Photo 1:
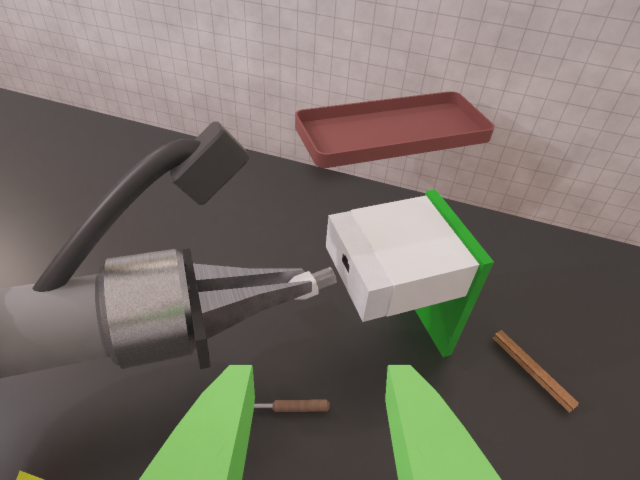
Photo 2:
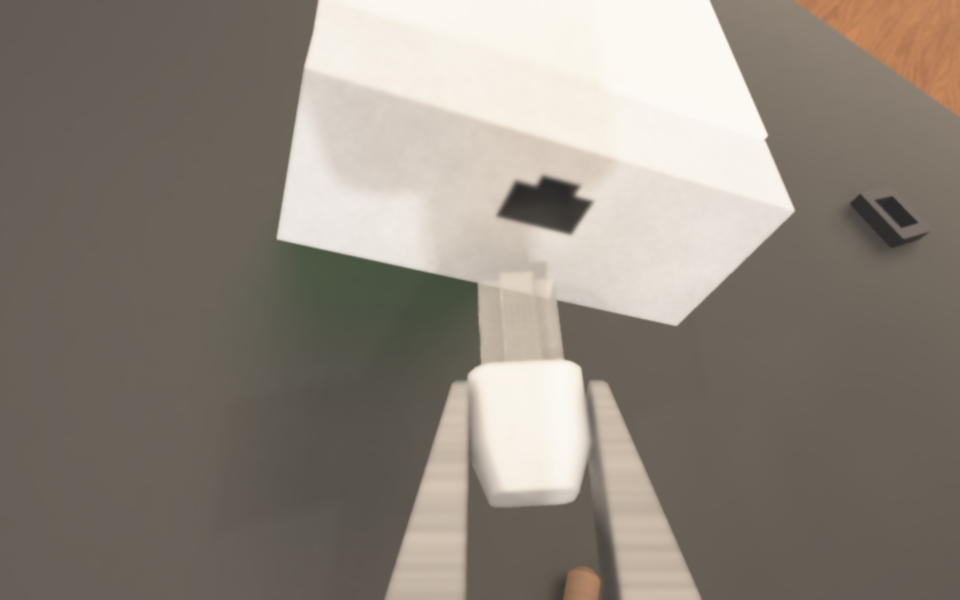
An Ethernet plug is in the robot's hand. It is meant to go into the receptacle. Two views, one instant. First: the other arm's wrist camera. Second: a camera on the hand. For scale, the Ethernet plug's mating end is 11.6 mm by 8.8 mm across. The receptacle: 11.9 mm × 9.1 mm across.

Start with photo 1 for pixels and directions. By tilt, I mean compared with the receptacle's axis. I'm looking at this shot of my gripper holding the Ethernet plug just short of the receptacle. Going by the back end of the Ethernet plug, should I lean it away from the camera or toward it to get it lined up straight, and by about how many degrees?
Toward the camera, 2°

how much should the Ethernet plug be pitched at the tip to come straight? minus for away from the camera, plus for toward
-2°

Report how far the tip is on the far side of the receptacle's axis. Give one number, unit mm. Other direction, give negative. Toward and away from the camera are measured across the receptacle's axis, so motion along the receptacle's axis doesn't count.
8.8

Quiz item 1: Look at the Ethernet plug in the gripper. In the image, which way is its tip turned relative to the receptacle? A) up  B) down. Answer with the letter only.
A

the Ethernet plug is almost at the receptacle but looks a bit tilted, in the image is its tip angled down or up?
its tip is angled up.

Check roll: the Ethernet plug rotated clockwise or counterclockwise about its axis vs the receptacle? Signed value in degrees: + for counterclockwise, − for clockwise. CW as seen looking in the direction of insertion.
20
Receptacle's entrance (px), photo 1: (345,263)
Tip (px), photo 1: (333,274)
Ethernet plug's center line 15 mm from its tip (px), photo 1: (313,282)
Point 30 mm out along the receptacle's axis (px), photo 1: (304,272)
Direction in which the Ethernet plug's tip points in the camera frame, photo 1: [0.91, -0.34, 0.24]
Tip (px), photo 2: (514,290)
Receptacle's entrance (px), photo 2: (544,208)
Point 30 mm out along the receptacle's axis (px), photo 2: (561,378)
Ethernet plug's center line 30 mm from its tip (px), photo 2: (532,482)
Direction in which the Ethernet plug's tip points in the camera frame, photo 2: [-0.05, -0.87, 0.48]
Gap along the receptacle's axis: 8.2 mm
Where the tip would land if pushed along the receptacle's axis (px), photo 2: (512,251)
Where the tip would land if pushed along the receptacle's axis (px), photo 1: (343,272)

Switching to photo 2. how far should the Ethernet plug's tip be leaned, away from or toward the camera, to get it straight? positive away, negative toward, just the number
+8°
